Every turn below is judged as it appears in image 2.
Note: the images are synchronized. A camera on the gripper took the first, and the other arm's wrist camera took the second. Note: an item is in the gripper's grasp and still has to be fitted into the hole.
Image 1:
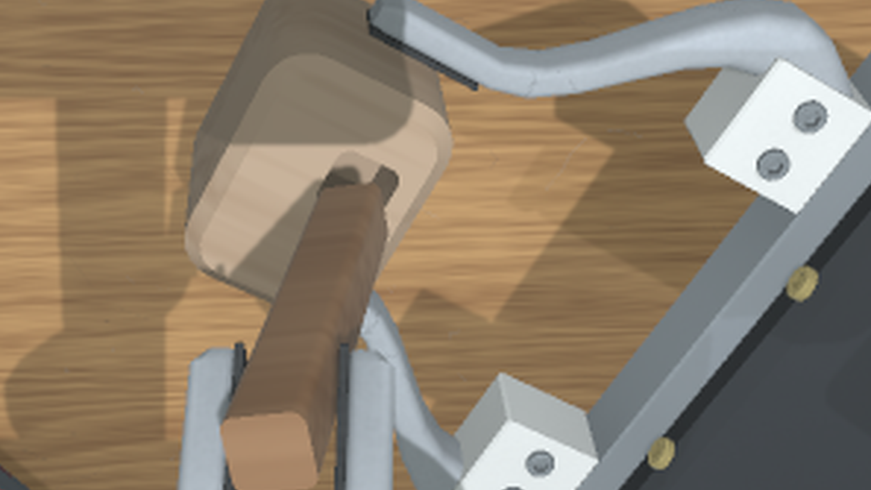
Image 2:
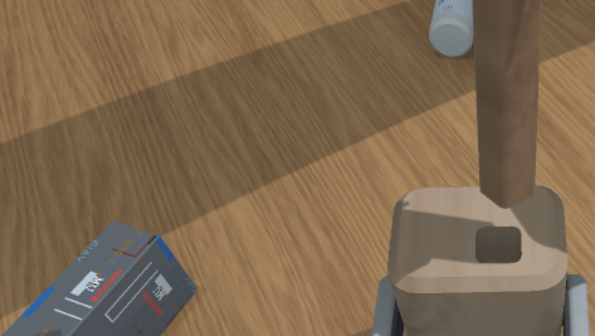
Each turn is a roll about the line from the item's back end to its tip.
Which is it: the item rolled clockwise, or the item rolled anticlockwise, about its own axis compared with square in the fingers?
Anticlockwise
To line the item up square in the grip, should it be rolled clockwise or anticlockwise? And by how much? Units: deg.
Clockwise, 10°
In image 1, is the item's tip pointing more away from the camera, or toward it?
Away
